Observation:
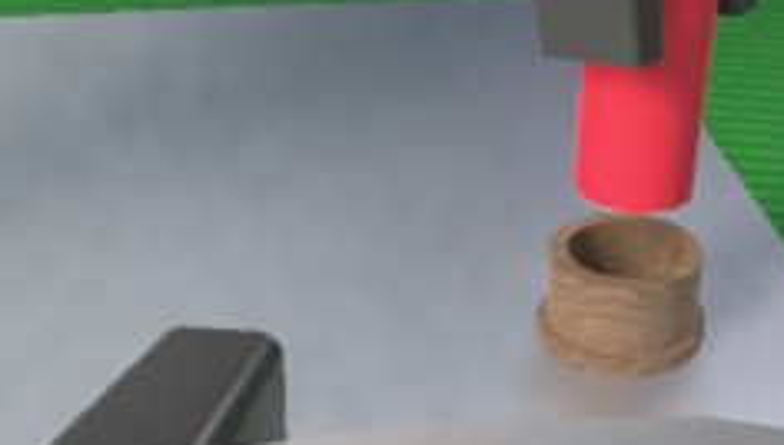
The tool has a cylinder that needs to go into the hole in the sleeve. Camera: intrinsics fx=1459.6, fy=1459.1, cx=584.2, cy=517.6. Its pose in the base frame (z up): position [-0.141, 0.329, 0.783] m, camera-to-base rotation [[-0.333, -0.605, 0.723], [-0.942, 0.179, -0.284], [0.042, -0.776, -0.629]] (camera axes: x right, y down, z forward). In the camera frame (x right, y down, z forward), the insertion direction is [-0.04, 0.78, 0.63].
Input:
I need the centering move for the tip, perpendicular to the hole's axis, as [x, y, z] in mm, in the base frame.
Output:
[2.2, -0.1, 0.0]

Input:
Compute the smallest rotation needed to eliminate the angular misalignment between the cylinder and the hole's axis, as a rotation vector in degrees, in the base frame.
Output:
[-2, -1, 0]

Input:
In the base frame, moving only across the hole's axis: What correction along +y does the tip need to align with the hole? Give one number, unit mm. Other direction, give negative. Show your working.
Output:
Move right ≈ -0.7 mm, along [-0.39, -0.92, 0.00]
Move to the far side ≈ 2.0 mm, along [0.92, -0.39, 0.00]
y: -0.7 × -0.92 + 2.0 × -0.39 = -0.1 mm
Final answer: -0.1

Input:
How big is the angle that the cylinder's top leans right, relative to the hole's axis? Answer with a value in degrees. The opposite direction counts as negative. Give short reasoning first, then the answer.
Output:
Tip at [633, 186]
20 mm back along its center line: [642, 95]
If it were straight, that would be at [639, 96]
The difference has a component of 3.1 px right
At about 4.93 px/mm, that's 3.1 / 4.93 = 0.6 mm
Its top leans asin(0.6 / 20) = 2° that way, so its tip points left
Final answer: +2

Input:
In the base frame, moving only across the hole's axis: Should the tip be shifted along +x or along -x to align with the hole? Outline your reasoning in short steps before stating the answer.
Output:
Move right ≈ -0.7 mm, along [-0.39, -0.92, 0.00]
Move to the far side ≈ 2.0 mm, along [0.92, -0.39, 0.00]
x: -0.7 × -0.39 + 2.0 × 0.92 = 2.1 mm
Final answer: +x

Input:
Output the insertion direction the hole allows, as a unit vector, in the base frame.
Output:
[0.00, 0.00, -1.00]
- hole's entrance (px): [625, 248]
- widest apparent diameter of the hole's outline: 118 px
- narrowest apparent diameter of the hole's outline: 57 px
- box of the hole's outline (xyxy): [566, 221, 684, 278]
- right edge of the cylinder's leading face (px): [692, 192]
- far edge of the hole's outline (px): [627, 221]
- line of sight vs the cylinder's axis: 65°
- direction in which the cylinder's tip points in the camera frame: [-0.08, 0.79, 0.61]
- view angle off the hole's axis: 62°
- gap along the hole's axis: 15.8 mm
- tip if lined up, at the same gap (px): [630, 182]
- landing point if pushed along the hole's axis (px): [628, 253]
